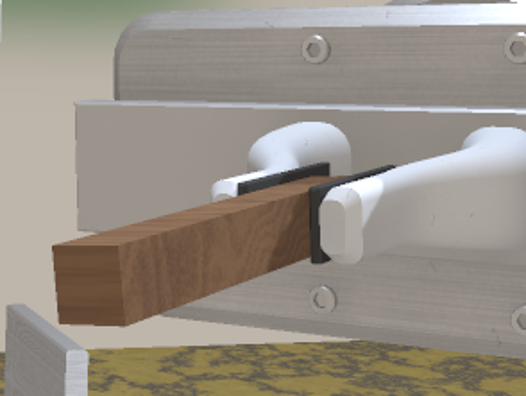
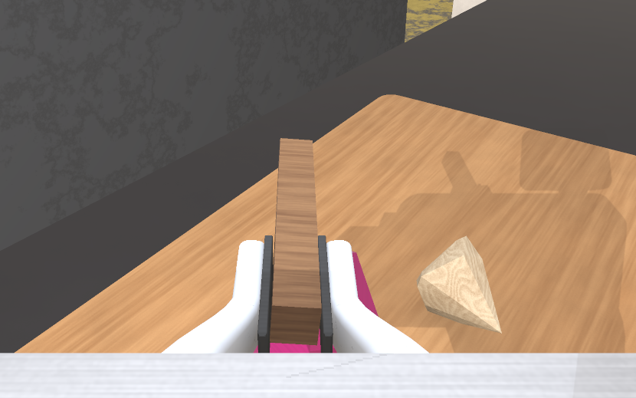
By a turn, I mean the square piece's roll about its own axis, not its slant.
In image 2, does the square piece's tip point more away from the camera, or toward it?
Away
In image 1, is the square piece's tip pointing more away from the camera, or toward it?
Toward
